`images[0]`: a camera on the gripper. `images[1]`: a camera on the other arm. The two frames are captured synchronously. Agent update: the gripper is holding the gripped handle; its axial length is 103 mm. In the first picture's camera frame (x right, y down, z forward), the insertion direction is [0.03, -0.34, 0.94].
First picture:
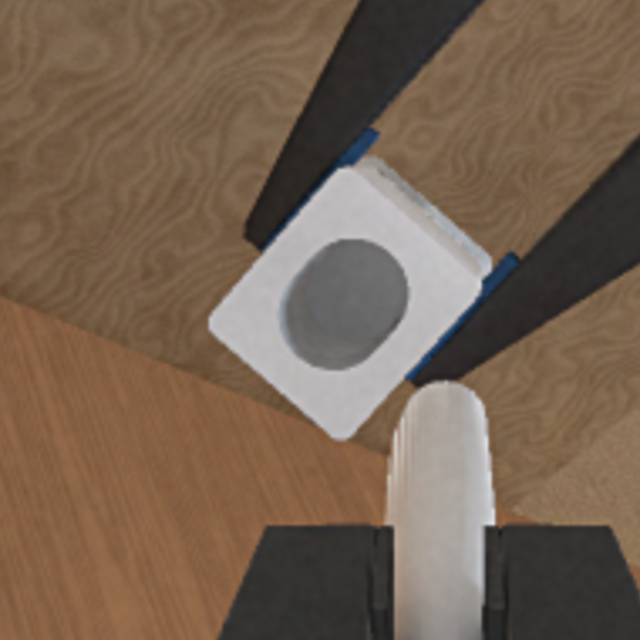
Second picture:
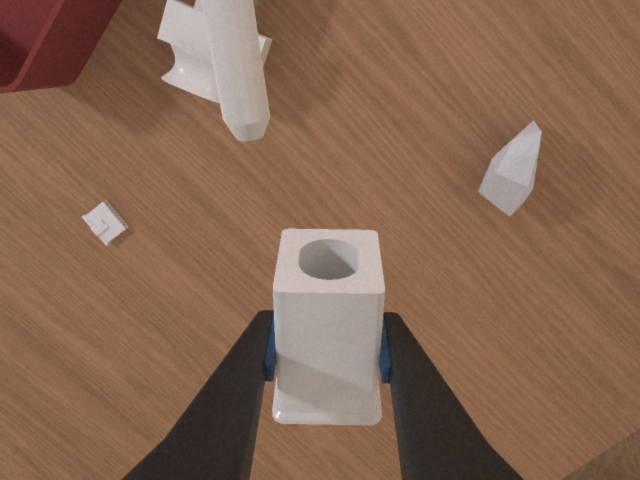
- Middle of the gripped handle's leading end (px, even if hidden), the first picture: (438, 425)
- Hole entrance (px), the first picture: (343, 304)
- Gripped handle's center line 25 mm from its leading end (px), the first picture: (438, 502)
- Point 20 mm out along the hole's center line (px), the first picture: (327, 320)
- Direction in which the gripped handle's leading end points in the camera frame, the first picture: [0.00, -0.47, 0.88]
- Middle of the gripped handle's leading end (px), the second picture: (249, 136)
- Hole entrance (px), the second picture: (329, 258)
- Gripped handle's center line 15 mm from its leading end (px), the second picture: (237, 62)
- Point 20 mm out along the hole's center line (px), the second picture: (330, 180)
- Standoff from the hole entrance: 30.0 mm
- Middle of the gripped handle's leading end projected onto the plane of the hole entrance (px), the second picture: (256, 258)
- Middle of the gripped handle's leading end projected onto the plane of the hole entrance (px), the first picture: (445, 387)
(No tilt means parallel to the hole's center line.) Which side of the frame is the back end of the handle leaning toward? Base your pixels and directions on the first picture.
Right
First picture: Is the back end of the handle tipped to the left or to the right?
right
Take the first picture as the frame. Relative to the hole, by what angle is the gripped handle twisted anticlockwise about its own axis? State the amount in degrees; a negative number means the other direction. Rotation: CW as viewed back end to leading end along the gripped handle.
20
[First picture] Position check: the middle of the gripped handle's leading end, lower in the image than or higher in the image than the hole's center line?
Lower
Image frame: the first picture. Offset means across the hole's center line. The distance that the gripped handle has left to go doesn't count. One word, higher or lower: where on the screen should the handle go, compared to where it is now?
higher
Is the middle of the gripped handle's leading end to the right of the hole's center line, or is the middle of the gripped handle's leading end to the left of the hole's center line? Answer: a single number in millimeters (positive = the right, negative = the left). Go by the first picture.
13.2
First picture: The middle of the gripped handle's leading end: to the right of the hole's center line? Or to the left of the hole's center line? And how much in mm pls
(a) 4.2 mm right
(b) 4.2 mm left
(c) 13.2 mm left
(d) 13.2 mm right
d
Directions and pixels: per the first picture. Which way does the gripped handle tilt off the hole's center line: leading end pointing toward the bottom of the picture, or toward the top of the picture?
Up
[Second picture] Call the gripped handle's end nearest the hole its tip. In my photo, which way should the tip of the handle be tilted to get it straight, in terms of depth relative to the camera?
Away from the camera
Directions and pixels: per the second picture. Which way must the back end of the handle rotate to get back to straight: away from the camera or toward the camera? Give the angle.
Toward the camera, 5°
